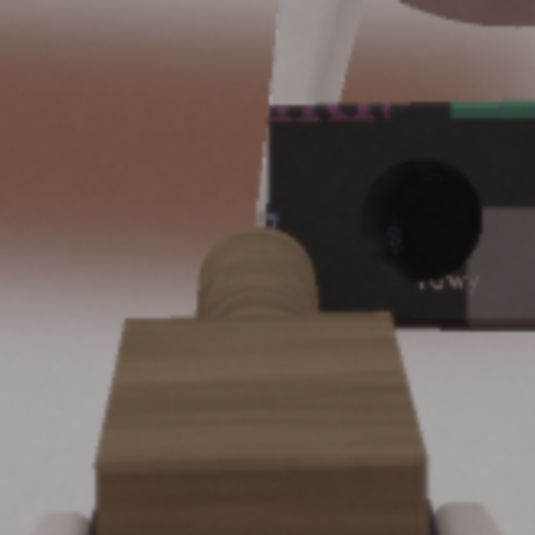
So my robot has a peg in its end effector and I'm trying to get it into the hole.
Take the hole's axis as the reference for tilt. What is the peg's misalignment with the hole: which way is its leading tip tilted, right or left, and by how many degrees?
Left, 15 degrees
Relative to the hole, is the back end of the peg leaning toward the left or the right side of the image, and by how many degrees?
Toward the right side, 15 degrees
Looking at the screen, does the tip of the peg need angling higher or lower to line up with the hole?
Lower
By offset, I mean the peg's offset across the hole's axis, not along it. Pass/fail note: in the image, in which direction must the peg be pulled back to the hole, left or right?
Right
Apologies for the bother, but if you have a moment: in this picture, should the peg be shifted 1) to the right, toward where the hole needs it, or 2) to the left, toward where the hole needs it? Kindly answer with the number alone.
1
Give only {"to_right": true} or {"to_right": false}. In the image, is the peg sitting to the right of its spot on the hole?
{"to_right": false}
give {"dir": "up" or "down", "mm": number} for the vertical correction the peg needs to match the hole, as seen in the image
{"dir": "up", "mm": 6.4}
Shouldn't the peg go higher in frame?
Yes
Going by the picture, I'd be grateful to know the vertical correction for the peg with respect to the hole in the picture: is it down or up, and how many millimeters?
Up, 6.4 mm
